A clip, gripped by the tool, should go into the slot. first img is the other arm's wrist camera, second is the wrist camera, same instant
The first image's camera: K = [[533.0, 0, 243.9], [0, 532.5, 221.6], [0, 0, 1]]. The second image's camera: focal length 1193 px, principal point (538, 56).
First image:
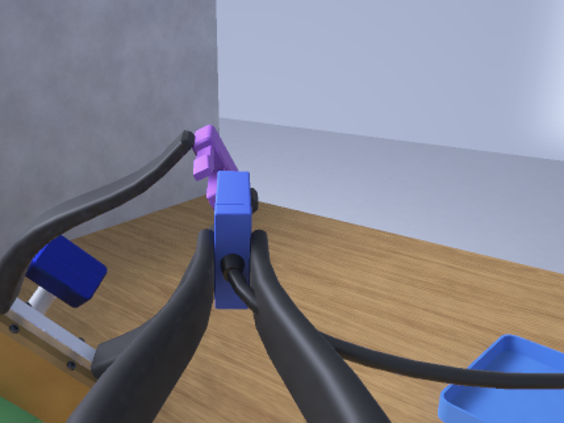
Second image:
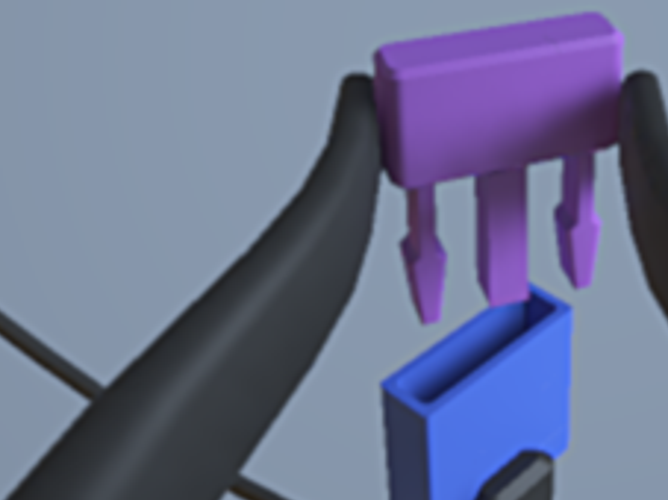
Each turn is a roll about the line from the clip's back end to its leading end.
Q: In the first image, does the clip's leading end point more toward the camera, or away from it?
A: toward
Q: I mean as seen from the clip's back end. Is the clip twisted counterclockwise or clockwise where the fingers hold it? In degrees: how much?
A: counterclockwise, 18.6°
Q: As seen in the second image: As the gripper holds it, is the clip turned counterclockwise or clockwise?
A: counterclockwise
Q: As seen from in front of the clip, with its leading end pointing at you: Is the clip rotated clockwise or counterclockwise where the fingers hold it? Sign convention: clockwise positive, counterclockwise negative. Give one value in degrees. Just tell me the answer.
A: 18.6
